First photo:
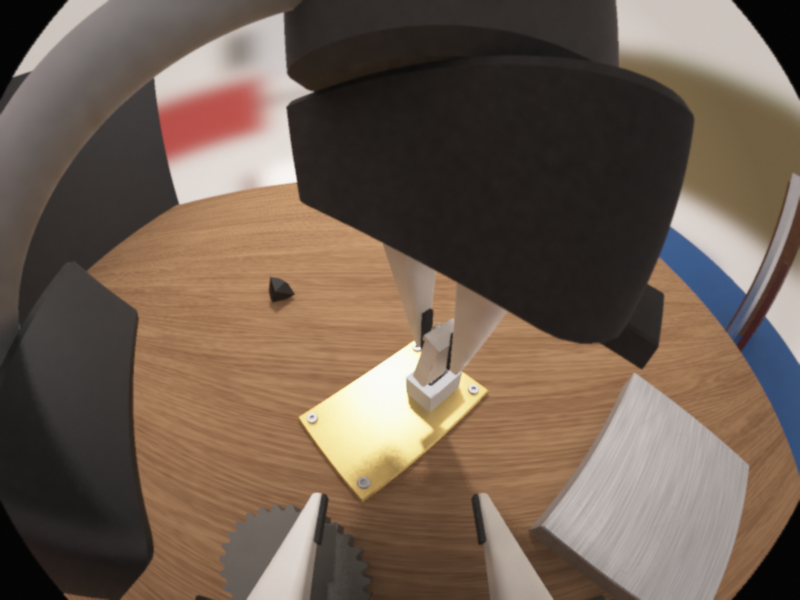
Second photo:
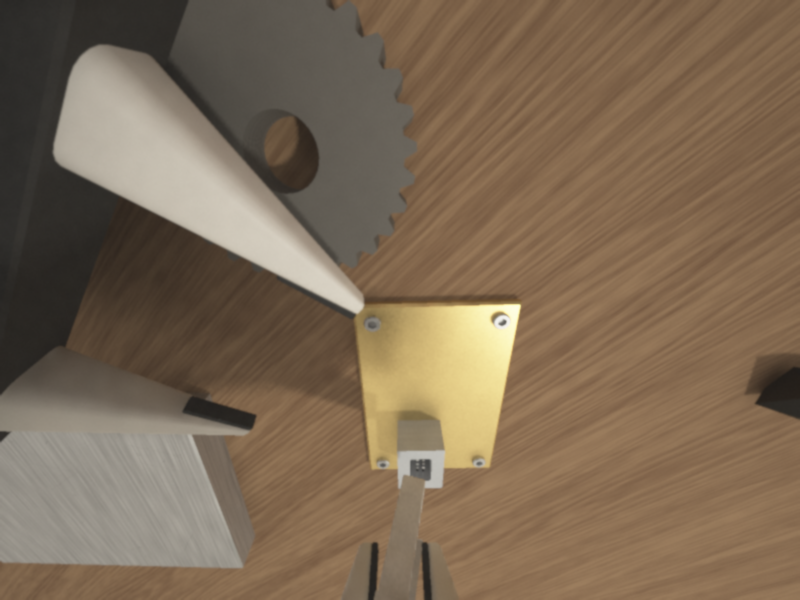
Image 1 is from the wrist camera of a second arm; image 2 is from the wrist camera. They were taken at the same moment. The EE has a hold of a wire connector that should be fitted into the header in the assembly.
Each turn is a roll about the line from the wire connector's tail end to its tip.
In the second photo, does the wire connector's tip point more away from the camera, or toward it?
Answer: Away
